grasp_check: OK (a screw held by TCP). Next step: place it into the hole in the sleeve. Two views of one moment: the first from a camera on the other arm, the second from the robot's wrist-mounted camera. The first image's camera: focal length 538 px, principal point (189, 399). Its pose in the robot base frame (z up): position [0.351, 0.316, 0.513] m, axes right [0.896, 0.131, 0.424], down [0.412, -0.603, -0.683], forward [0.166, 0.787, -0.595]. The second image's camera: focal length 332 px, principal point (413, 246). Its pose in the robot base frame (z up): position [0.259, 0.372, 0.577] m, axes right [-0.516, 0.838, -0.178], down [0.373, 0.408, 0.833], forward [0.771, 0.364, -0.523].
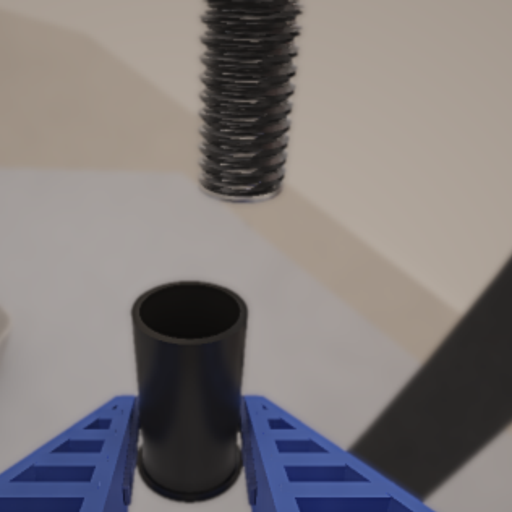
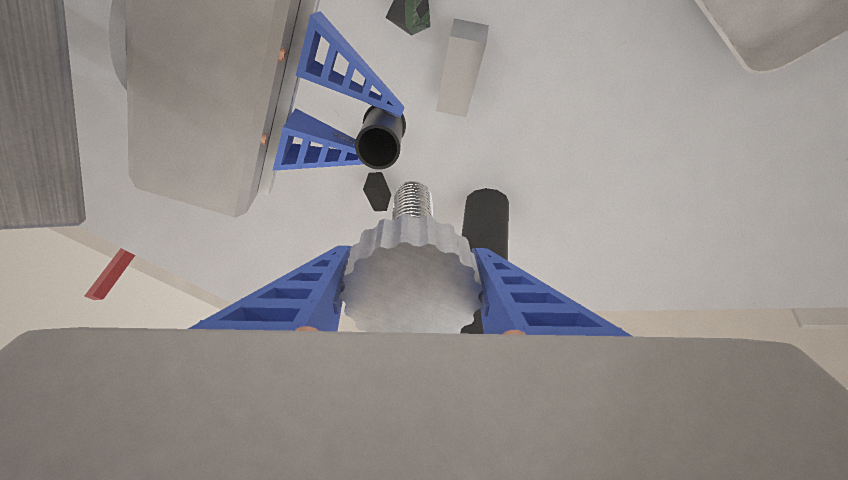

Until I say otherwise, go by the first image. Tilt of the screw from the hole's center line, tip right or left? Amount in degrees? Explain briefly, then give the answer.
Tip at (240, 188)
20 mm back along its center line: (248, 57)
If it were straight, that would be at (248, 57)
The difference has a component of 0.0 px left
At about 6.53 px/mm, that's 0.0 / 6.53 = 0.0 mm
Its back end leans asin(0.0 / 20) = 0° that way
Answer: 0 degrees
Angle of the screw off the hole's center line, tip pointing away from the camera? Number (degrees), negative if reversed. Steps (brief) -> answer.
Tip at (240, 188)
20 mm back along its center line: (248, 57)
If it were straight, that would be at (248, 57)
The difference has a component of 0.0 px closer to the camera
At about 1.26 px/mm, that's 0.0 / 1.26 = 0.0 mm
Its back end leans asin(0.0 / 20) = 0° that way
Answer: 0
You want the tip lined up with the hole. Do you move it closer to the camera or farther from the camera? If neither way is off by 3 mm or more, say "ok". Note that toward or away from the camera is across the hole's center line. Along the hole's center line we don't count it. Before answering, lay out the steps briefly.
The first image: tip at (240, 188), hole at (189, 309)
The second image: tip at (413, 197), hole at (377, 147)
Let g be the gap along the axis, d the offset away from the first image's camera, and s the offset to the right in the first image
s ≈ 7.9 mm
In the first image it looks 21.4 mm out along the axis: 0.84 g + 0.53 d - 0.03 s = 21.4
In the second image it looks 20.1 mm across the axis (right is positive): 0.99 d - 0.15 s = 20.1
Solving: g = 12.2 mm, d = 21.5 mm
Answer: Closer
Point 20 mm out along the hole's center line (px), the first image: (189, 186)
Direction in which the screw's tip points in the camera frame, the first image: [0.00, 0.75, 0.67]
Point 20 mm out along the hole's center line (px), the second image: (372, 165)
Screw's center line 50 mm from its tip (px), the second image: (411, 271)
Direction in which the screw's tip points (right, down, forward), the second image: [0.01, -0.57, 0.82]
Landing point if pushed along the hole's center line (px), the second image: (413, 185)
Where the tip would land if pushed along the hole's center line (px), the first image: (236, 250)
